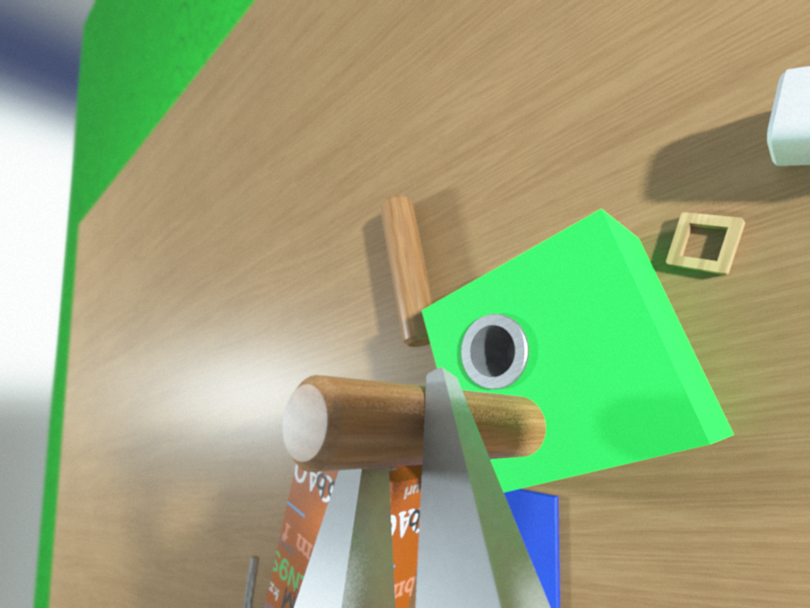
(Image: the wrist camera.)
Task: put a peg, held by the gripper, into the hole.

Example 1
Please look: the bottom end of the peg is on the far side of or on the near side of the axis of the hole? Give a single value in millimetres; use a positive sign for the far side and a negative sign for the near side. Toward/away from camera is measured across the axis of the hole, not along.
-17.8

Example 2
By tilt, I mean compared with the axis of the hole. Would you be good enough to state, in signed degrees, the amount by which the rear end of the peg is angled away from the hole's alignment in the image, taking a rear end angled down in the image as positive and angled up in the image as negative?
-3°

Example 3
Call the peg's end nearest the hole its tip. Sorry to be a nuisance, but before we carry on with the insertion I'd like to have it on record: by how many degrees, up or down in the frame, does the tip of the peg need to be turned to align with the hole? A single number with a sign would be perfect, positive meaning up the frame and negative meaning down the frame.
+3°

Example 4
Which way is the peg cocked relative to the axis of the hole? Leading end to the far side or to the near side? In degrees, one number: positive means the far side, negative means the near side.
-1

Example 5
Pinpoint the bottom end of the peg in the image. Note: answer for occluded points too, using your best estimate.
(521, 426)

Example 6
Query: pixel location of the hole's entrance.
(491, 350)

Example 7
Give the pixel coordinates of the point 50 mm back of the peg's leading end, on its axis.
(414, 424)

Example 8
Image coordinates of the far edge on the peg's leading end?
(501, 424)

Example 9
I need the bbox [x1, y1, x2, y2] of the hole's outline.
[470, 324, 515, 377]

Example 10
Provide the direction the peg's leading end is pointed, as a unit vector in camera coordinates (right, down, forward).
[0.68, 0.18, 0.71]

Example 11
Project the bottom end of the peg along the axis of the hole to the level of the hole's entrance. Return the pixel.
(538, 424)
